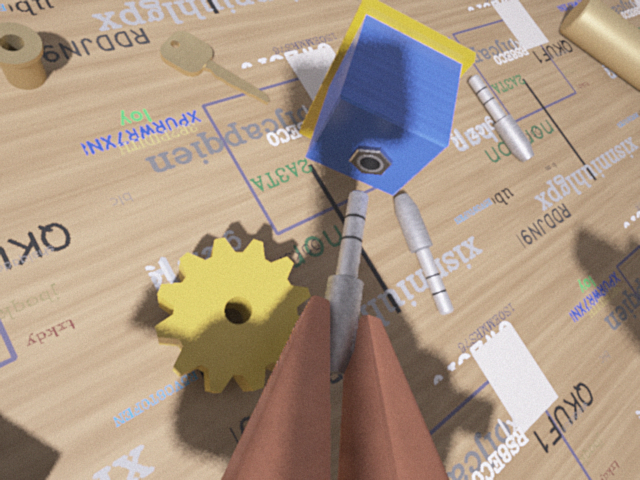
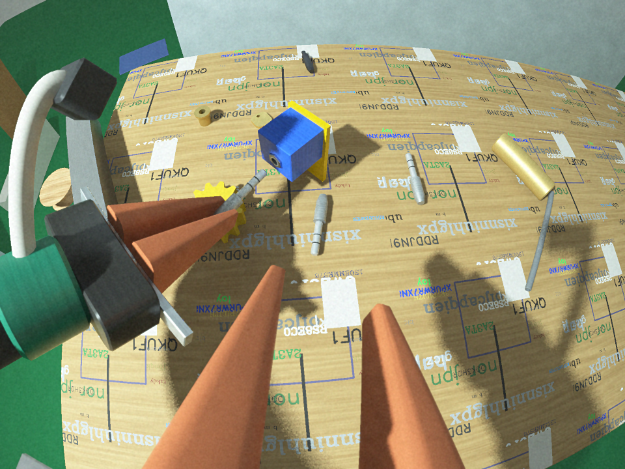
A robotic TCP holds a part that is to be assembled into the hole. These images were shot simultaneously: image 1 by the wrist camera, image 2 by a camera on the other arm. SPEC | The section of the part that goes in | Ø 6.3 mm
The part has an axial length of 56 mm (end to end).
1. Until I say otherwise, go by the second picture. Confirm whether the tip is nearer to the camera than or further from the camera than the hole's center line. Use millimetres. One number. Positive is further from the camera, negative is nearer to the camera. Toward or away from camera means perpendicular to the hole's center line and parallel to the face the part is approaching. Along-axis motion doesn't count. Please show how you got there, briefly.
The second picture: tip at x=264, y=171, hole at x=274, y=161
The first picture: tip at x=359, y=193, hole at x=370, y=163
Let g be the gap along the axis, d the offset away from the second picture's camera, and s the offset downward in the second picture
s ≈ 1.3 mm
In the second picture it looks 10.8 mm out along the axis: 0.93 g + 0.37 d = 10.8
In the first picture it looks -0.9 mm across the axis (right is positive): -0.74 d + 0.67 s = -0.9
Solving: g = 10.7 mm, d = 2.4 mm
=> +2.4

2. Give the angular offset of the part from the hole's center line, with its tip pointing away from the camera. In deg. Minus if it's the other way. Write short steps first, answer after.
If it were straight, the part would be seen about 71° from end-on
It's seen about 68° from end-on
Its tail end leans 71 - 68 = 3° nearer to the camera, so its tip points further from the camera
=> +3

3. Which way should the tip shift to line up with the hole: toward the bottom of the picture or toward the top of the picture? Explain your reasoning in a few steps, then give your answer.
Tip at x=264, y=171, hole at x=274, y=161
Gap along the axis ≈ 10.6 mm
Pushed straight in, it lands at x=274, y=163
Its miss has a component of 1.6 px toward the bottom of the picture
Scale that way ≈ 1.28 px/mm
Offset = 1.6 / 1.28 = 1.2 mm
=> Up
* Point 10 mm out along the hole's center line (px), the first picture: x=363, y=188
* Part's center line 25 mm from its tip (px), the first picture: x=348, y=265
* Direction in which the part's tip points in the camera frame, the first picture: [0.17, -0.90, 0.40]
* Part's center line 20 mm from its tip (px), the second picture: x=246, y=189
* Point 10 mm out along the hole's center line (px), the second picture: x=264, y=169
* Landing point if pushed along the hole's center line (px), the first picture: x=366, y=167
